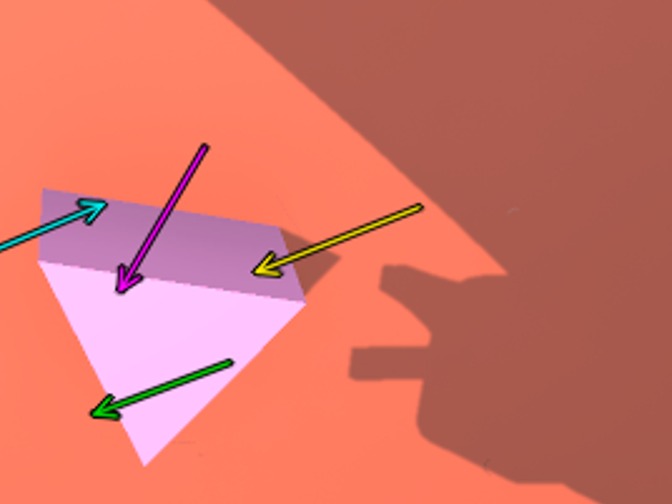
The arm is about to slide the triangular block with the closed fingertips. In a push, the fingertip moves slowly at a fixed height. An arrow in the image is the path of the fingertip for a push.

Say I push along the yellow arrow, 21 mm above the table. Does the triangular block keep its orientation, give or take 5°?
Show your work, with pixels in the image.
The push goes from [419, 207] to [256, 271].
In the image, it goes mostly left.
The center of mass is at [158, 305].
The push's line passes through the center of mass.
Pushing left, through the center of mass, slides it with almost no turn.
Answer: Yes
